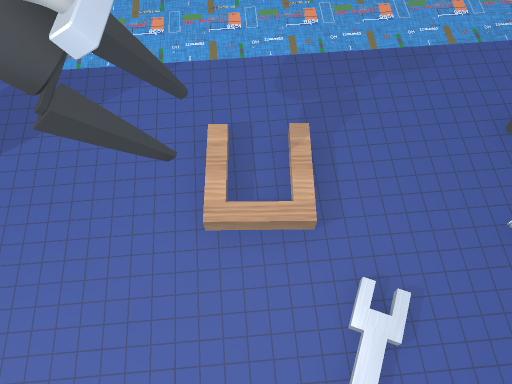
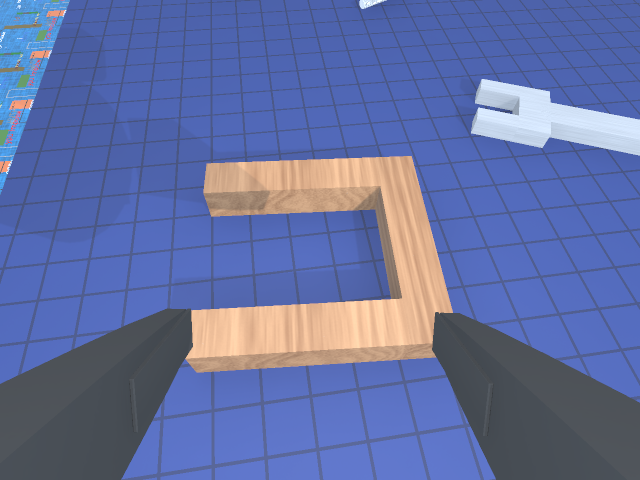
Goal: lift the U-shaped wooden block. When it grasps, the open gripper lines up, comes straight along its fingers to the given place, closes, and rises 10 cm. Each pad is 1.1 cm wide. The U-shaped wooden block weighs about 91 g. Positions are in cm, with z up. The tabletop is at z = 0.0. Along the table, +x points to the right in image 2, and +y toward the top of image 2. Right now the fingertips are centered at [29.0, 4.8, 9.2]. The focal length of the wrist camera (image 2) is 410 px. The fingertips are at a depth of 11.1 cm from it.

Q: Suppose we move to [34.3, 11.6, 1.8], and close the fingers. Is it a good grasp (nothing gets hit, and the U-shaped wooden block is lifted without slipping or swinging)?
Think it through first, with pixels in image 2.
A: Open fingertips: [352, 255] and [479, 257]
Their height above the table: 1.8 cm
Way in: clear.
The fingers overlap it by 1.1 cm from their tips.
Width at the pads: 2.2 cm
Once gripped, the pads press on it about 5° from head-on.
Weight: about 91 g
Center of mass: [337, 250]
The pads can hold that.
Answer: Yes
